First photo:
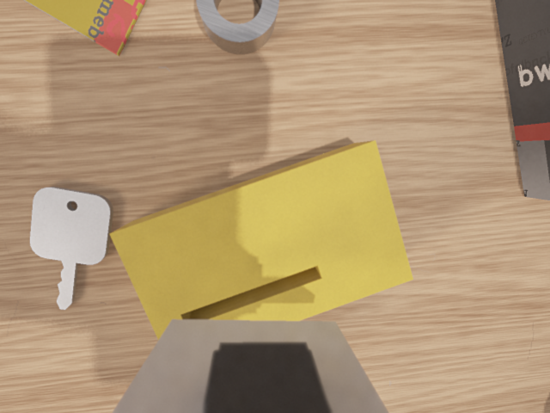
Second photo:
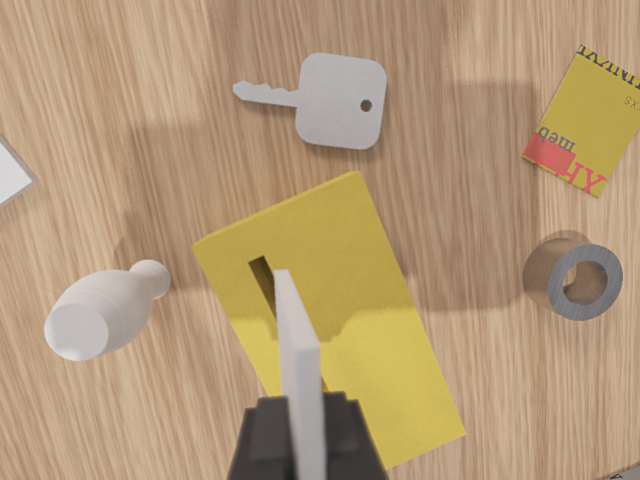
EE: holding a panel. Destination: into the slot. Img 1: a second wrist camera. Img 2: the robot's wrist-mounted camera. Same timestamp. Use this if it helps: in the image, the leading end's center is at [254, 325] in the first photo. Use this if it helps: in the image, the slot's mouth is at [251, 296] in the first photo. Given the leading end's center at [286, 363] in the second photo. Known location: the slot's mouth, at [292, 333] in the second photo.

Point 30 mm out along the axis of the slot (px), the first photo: [253, 347]
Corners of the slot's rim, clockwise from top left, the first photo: [180, 314], [317, 265], [322, 278], [186, 327]
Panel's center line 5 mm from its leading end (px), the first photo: [254, 333]
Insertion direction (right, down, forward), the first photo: [-0.08, -0.17, 0.98]
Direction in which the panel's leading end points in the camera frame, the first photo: [-0.05, -0.07, 1.00]
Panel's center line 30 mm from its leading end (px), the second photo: [301, 441]
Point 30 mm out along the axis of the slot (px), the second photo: [293, 390]
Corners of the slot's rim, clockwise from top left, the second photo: [247, 262], [263, 254], [333, 399], [318, 406]
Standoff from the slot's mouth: 0.0163 m
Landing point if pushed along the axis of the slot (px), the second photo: [286, 336]
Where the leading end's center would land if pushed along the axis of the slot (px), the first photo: [253, 300]

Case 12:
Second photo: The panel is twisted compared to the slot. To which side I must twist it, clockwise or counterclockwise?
Counterclockwise

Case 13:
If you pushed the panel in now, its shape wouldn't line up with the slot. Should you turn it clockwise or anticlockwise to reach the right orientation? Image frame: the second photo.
Turn it anticlockwise.

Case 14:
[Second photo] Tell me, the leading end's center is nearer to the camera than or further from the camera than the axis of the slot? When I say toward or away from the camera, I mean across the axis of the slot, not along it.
Further

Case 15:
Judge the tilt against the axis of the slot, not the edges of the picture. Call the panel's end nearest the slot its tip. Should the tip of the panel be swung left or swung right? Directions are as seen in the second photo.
It should be swung right.

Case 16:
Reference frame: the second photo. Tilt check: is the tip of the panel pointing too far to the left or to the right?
left

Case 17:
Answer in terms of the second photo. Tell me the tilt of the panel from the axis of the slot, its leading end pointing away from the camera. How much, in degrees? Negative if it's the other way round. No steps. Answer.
2

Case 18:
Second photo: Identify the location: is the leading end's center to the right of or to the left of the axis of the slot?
Left

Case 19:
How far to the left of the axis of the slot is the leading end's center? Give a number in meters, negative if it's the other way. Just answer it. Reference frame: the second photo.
0.0016

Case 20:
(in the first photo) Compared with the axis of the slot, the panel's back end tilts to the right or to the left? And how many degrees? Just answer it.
Left, 1 deg

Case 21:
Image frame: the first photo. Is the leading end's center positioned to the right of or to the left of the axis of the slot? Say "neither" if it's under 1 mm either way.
neither

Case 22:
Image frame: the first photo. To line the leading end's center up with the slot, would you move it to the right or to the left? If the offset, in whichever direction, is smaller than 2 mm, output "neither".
neither
